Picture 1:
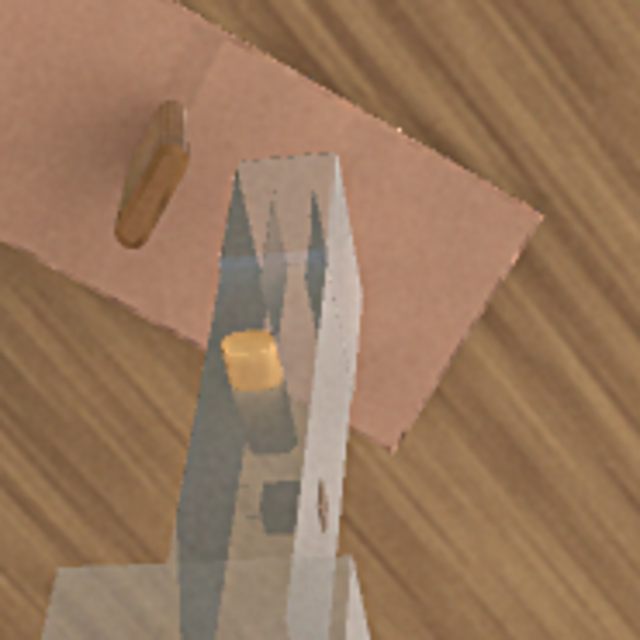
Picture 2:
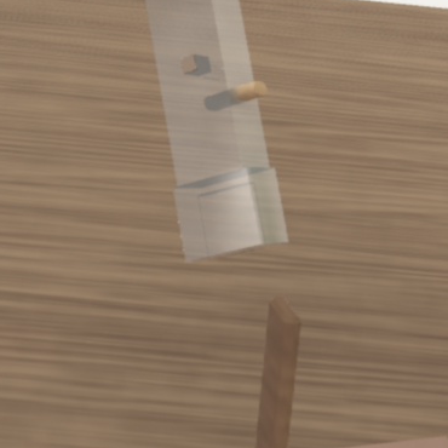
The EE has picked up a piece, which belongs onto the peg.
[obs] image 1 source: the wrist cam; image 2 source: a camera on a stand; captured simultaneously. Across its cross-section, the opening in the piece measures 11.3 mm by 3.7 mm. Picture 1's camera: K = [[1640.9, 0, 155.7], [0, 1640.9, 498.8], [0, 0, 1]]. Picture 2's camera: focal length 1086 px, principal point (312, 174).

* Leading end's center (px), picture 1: (301, 231)
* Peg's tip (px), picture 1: (151, 198)
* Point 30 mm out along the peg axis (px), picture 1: (144, 258)
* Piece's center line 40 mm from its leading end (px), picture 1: (254, 579)
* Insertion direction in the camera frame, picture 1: [0.01, -0.33, 0.94]
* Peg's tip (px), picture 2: (285, 306)
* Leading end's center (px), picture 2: (237, 253)
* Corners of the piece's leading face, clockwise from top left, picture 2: (184, 263), (262, 245), (290, 243), (214, 260)
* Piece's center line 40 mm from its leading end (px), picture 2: (197, 28)
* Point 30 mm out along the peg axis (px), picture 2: (301, 150)
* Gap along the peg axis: 13.4 mm
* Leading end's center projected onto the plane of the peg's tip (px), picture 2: (231, 325)
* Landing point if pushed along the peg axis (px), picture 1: (291, 206)

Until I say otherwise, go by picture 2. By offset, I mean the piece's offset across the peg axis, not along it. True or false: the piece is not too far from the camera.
True

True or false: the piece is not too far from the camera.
True

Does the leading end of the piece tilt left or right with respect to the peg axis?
Right

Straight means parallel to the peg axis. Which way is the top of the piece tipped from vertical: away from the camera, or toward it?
away

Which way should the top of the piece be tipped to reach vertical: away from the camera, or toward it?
toward

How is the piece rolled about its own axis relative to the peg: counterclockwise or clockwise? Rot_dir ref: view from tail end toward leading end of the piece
Counterclockwise
